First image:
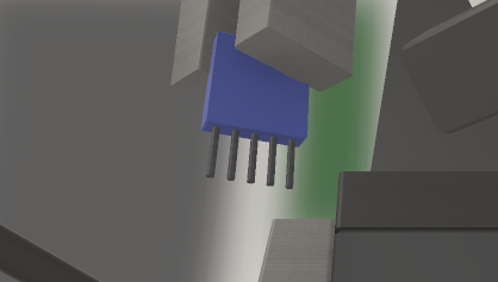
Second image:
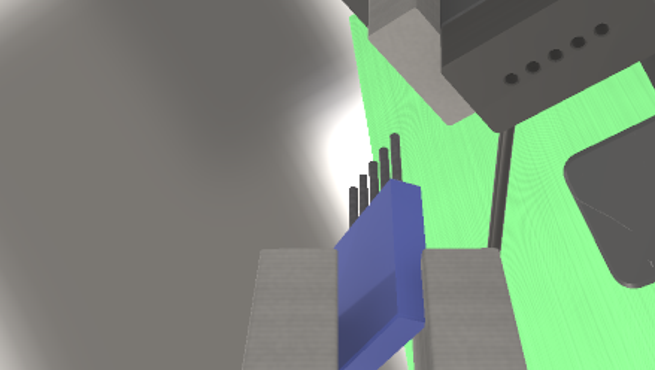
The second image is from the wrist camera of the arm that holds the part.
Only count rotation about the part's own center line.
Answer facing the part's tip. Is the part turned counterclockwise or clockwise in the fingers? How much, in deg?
Counterclockwise, 24 degrees
